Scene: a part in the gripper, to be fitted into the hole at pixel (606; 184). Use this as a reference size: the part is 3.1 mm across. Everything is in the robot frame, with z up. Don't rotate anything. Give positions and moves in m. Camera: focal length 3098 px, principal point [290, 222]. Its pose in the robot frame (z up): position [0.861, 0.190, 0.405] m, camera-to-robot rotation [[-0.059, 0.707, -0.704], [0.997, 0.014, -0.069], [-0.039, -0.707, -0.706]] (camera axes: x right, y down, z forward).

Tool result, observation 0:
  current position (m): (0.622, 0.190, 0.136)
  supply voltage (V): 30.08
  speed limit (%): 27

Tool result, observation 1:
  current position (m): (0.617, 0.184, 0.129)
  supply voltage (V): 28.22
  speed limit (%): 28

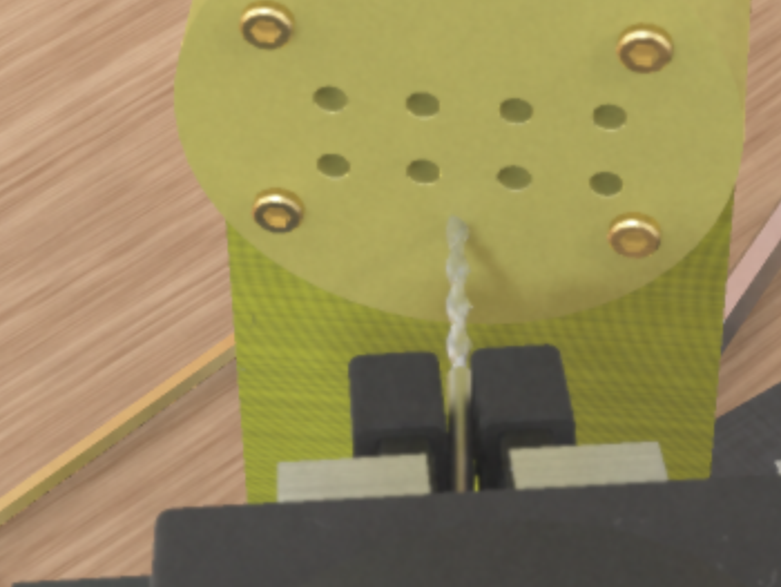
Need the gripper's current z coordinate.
0.129 m

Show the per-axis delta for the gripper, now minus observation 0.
(-0.005, -0.006, -0.007)
